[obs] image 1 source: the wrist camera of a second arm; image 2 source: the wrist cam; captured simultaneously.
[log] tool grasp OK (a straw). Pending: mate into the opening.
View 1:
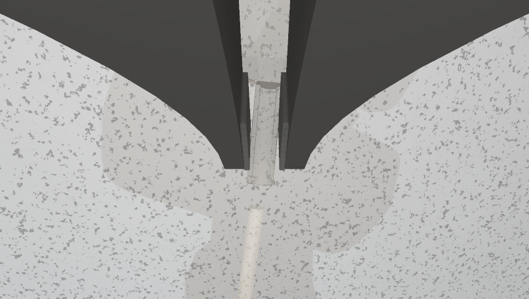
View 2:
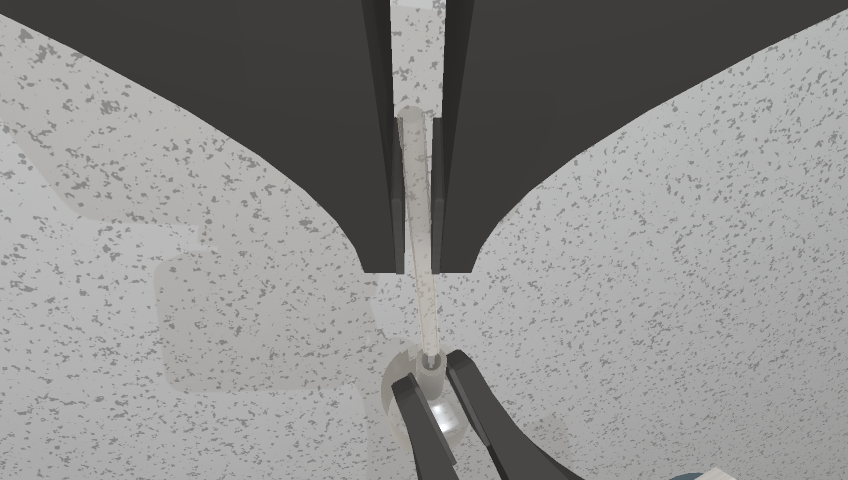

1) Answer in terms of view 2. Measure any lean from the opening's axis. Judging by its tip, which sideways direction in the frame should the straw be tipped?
Left

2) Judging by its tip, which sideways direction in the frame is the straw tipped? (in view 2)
Right

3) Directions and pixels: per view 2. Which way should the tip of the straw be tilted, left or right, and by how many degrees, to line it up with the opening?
Left, 4 degrees

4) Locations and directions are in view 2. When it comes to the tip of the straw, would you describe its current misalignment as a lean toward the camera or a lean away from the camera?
Toward

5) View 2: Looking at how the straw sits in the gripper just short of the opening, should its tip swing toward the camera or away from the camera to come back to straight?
Its tip should swing 12° away from the camera.

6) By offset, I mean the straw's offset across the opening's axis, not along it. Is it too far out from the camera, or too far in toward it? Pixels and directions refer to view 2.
Too far out from the camera, 1.1 mm.

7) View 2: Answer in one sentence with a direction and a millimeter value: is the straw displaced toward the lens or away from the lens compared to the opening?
It is displaced 1.1 mm away from the lens.

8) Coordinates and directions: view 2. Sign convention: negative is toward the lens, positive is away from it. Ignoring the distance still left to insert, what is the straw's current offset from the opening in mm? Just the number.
1.1
